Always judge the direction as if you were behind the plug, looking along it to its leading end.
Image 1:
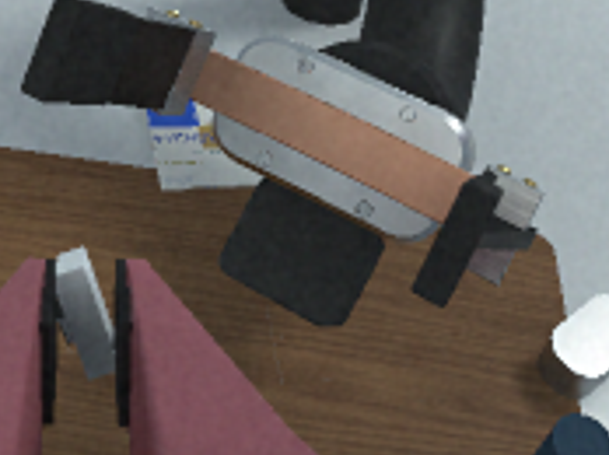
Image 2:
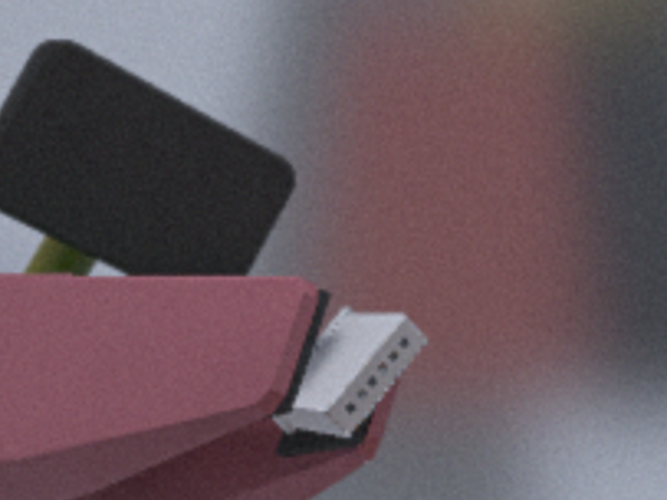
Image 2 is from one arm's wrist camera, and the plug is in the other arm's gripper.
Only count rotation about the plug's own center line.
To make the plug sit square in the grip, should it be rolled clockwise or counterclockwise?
Clockwise

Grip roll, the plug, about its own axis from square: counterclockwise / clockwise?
Counterclockwise
